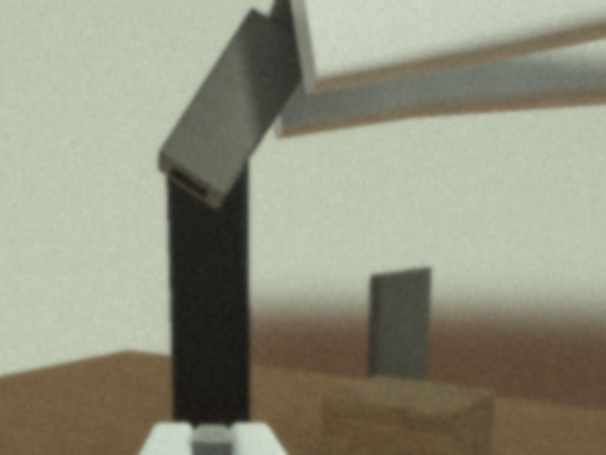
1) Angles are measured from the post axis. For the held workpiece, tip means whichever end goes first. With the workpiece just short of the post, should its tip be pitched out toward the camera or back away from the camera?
Back away from the camera
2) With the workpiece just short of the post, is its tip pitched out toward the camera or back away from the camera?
Out toward the camera
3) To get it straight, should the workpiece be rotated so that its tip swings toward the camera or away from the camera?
Away from the camera
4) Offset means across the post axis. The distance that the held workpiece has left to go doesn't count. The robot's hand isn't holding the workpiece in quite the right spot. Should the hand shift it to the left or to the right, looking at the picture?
It should shift it to the right.
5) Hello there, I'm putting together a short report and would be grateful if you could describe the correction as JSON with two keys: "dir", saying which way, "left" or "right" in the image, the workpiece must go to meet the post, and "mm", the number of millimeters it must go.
{"dir": "right", "mm": 3.5}
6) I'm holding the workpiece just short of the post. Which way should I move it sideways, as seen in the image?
Right.
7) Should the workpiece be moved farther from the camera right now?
No
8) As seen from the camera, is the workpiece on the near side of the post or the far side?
far
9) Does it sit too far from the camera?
Yes.
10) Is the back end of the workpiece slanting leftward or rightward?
It slants rightward.
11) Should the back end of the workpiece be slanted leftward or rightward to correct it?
It should be slanted leftward.
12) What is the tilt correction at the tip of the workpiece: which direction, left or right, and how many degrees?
Right, 33°
